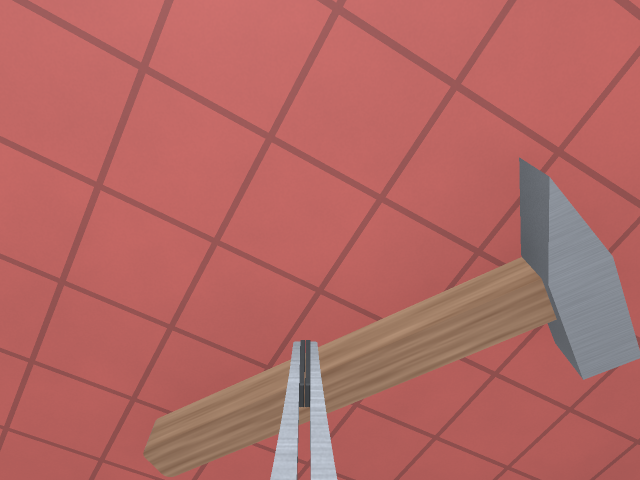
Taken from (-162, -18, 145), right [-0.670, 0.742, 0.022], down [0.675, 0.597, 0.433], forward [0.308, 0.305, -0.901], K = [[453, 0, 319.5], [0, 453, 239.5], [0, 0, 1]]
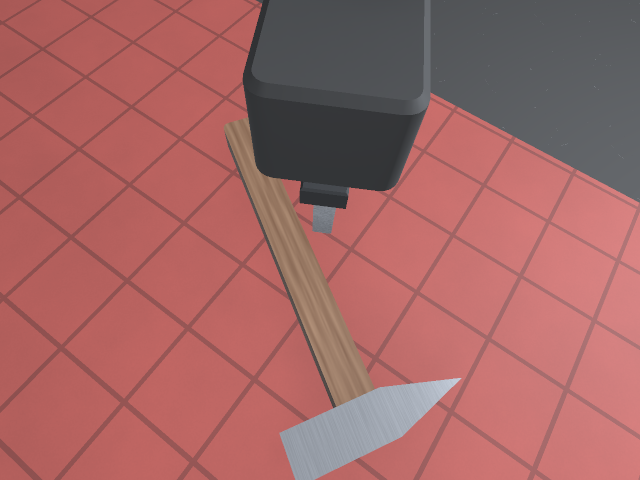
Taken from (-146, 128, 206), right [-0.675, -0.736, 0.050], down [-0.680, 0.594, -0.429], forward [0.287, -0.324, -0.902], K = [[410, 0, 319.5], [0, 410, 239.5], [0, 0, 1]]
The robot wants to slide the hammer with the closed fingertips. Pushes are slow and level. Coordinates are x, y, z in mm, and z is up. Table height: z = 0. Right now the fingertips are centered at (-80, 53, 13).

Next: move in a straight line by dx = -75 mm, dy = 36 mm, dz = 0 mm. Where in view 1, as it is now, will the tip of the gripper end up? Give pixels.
(532, 271)

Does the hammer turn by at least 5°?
No

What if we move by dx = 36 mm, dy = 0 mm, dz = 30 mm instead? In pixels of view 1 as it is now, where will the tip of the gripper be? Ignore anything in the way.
(232, 475)

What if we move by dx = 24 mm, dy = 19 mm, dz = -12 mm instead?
(302, 390)

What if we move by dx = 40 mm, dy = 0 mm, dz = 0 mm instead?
(237, 411)
